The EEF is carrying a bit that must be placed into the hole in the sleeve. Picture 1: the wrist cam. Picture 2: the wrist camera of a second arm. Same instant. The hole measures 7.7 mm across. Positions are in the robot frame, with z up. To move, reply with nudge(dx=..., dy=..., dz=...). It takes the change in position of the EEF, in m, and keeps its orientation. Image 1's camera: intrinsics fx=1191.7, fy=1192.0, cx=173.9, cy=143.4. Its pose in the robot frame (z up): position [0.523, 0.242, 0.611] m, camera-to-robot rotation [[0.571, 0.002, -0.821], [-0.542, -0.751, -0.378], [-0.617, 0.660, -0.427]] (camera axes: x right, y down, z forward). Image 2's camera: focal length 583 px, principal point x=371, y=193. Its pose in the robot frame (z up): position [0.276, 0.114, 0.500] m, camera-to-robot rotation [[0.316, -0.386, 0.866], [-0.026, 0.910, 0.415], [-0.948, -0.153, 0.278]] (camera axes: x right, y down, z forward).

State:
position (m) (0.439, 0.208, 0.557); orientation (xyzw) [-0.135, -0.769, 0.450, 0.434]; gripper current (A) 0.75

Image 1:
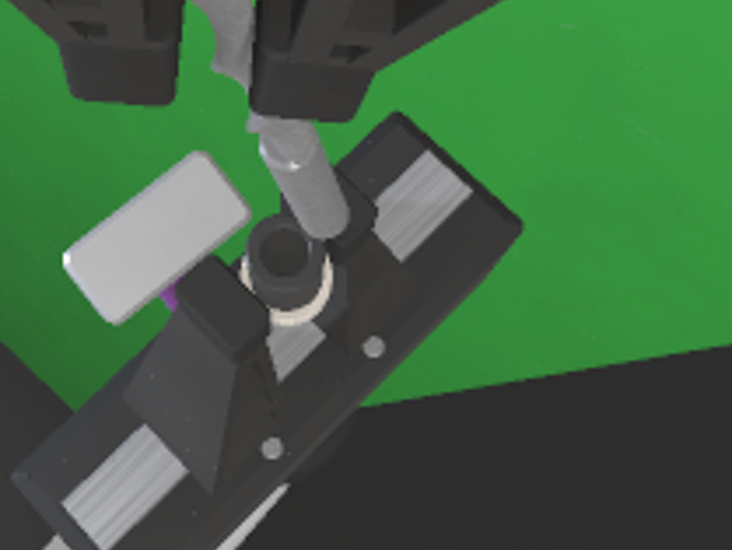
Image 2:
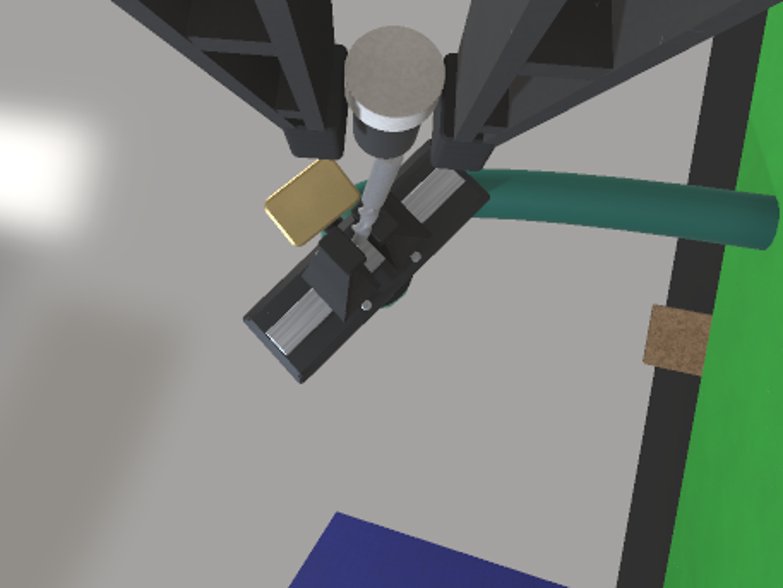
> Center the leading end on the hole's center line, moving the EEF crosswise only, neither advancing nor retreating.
nudge(dx=-0.004, dy=0.004, dz=0.002)
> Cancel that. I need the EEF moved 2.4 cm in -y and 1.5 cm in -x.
nudge(dx=-0.015, dy=-0.024, dz=0.000)
